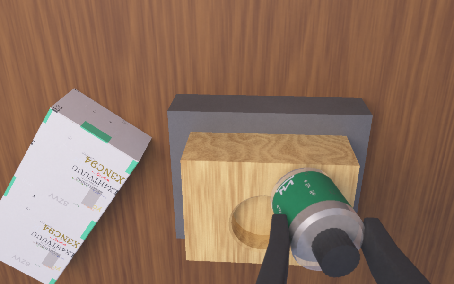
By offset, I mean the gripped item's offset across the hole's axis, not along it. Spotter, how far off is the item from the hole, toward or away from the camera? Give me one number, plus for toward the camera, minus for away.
+25.3 mm

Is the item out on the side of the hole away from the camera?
No

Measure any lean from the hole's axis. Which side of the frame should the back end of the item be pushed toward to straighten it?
Left

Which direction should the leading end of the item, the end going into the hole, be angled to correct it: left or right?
right

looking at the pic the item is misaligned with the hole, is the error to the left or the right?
to the right
